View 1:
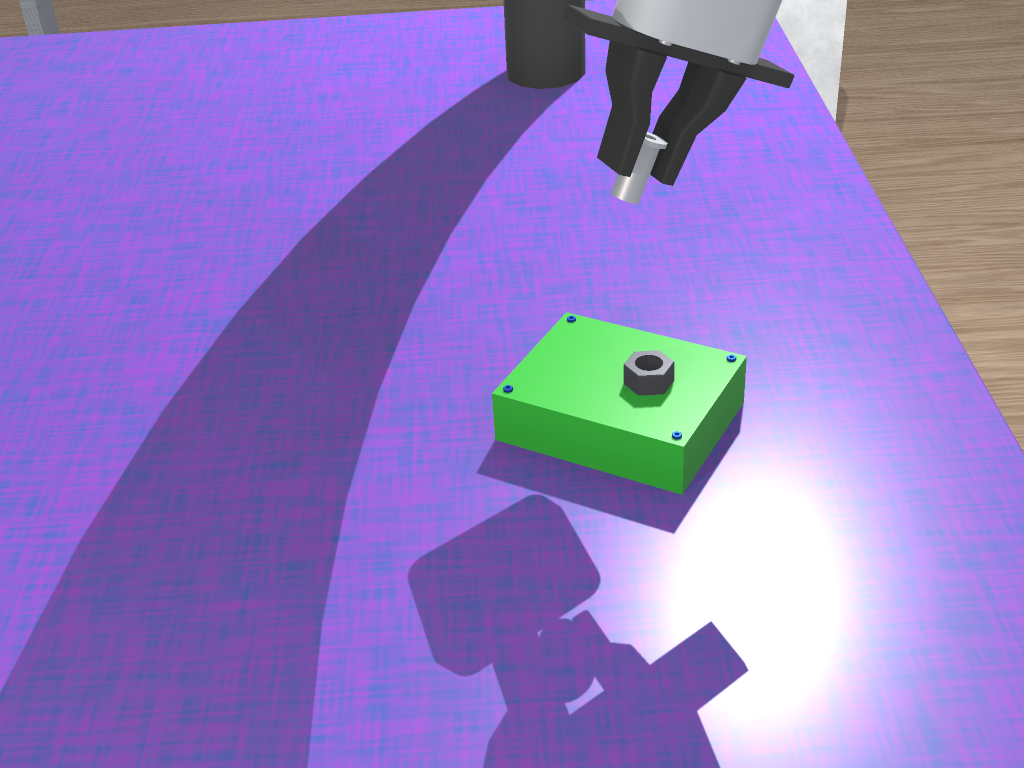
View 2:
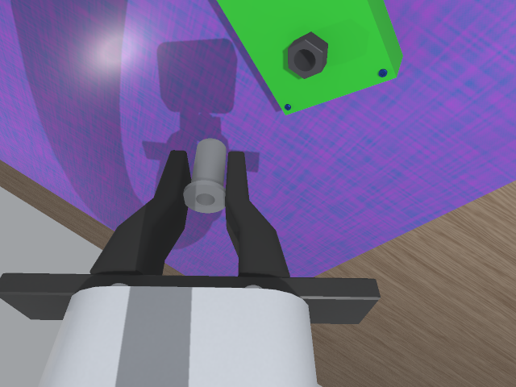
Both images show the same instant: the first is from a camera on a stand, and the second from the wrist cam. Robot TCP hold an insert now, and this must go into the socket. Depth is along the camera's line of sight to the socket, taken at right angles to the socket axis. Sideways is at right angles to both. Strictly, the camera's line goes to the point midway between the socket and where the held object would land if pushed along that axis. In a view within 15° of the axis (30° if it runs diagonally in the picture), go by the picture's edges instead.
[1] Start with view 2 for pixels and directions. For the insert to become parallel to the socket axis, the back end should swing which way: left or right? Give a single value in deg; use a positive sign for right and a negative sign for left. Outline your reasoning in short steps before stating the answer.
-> Tip at (211, 149)
20 mm back along its center line: (207, 185)
If it were straight, that would be at (186, 182)
The difference has a component of 18.9 px right
At about 2.65 px/mm, that's 18.9 / 2.65 = 7.1 mm
Its back end leans asin(7.1 / 20) = 21° that way, so its tip points left
=> -21
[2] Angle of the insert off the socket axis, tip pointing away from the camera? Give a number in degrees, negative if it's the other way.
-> +13
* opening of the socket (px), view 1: (649, 362)
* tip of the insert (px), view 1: (624, 197)
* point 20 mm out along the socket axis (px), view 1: (649, 325)
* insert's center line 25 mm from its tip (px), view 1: (646, 140)
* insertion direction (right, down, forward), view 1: [0.05, 0.81, 0.58]
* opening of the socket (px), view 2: (304, 60)
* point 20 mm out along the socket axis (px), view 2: (292, 78)
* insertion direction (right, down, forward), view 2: [0.42, -0.70, 0.59]
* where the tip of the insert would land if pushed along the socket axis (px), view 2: (284, 55)
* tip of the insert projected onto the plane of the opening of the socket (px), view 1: (625, 370)
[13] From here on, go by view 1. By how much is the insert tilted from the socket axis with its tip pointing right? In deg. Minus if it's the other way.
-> -20
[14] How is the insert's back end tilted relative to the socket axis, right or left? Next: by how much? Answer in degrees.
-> right, 20 degrees
